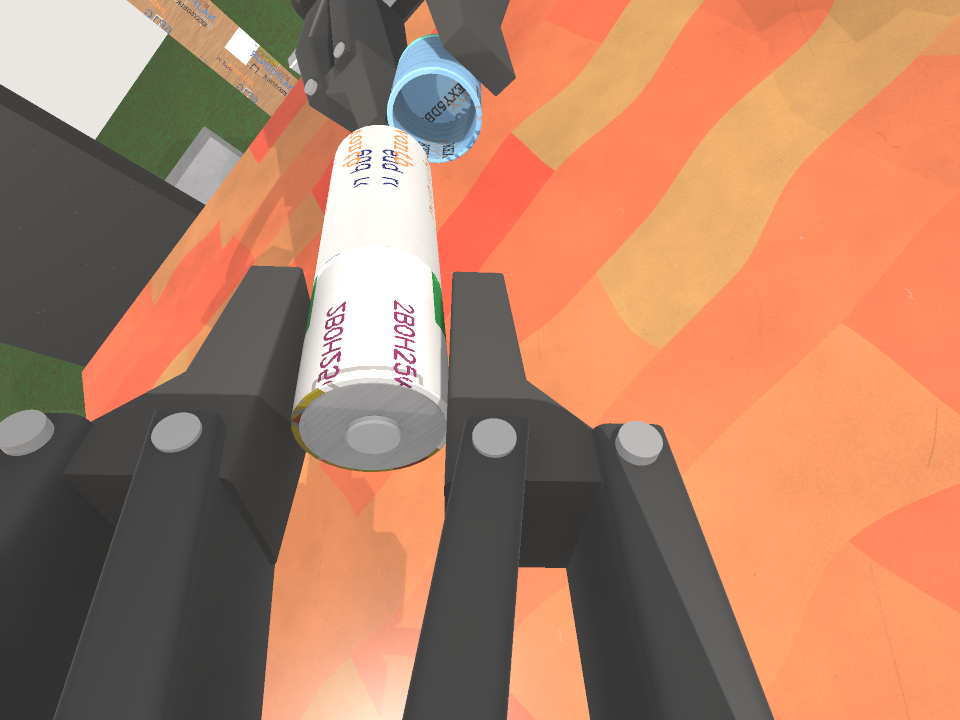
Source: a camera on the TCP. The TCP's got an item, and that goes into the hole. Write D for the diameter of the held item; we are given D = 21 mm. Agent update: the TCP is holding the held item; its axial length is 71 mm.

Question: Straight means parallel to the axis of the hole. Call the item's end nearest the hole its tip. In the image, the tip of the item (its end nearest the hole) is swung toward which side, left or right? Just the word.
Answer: left
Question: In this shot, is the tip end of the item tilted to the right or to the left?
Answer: It's tilted to the left.
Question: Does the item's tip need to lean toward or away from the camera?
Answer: It needs to lean toward the camera.
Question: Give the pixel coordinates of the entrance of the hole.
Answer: (434, 118)
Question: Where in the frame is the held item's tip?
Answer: (382, 171)
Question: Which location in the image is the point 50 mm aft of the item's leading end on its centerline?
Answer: (377, 327)
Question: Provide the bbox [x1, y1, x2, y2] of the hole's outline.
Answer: [392, 73, 476, 158]
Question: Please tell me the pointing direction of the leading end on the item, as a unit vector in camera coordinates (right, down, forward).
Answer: [-0.11, -0.72, 0.68]
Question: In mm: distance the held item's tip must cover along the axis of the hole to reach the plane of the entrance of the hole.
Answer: 31.5 mm
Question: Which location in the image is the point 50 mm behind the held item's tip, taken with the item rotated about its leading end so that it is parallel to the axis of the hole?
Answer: (346, 329)
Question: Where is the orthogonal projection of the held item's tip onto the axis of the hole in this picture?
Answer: (428, 178)
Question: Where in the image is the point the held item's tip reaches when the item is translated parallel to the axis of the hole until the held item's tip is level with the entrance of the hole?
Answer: (396, 112)
